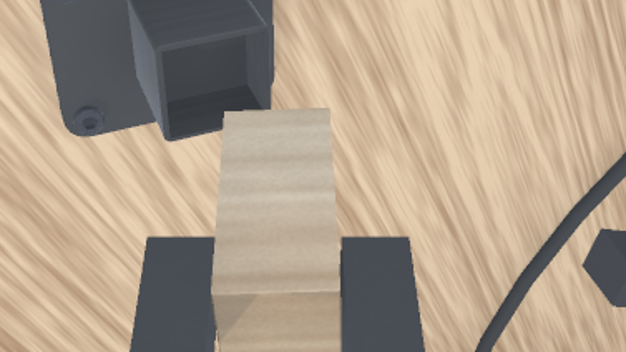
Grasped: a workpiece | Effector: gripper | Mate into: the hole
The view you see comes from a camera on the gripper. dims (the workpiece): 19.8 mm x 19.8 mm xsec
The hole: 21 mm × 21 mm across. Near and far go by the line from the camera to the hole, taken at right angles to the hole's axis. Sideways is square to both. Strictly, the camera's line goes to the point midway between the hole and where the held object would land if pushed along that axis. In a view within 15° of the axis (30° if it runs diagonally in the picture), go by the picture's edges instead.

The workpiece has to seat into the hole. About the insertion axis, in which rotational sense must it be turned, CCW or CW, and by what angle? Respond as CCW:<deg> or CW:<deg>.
CW:3

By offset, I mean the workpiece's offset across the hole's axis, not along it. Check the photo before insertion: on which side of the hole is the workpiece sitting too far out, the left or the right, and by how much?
The right, 4.6 mm

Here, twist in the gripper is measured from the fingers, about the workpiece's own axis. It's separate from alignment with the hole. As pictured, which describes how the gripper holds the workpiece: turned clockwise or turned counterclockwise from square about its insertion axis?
It's held turned counterclockwise from square.

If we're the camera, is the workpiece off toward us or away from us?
away from us

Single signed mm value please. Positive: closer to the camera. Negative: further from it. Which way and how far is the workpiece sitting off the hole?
-8.1

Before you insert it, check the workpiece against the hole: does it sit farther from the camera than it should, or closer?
Farther

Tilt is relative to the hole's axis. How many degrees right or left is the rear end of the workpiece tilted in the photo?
20° left.

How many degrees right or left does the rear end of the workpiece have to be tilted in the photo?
20° right.

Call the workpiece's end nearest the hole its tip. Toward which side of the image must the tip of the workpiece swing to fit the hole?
Left
